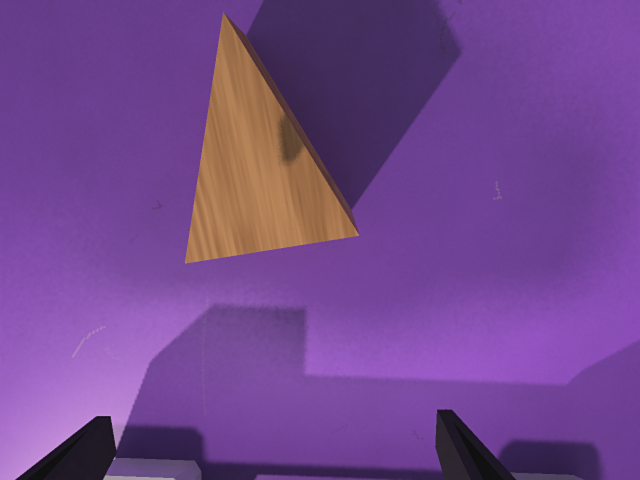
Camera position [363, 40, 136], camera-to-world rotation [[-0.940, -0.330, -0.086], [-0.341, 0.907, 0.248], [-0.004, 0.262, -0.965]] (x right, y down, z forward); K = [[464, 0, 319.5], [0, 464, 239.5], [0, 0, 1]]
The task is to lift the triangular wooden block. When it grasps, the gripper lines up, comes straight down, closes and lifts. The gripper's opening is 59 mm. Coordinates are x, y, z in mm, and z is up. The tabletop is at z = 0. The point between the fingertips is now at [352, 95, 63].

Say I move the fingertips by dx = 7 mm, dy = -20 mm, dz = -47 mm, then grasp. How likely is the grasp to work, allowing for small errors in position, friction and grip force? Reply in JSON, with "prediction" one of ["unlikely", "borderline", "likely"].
{"prediction": "borderline"}
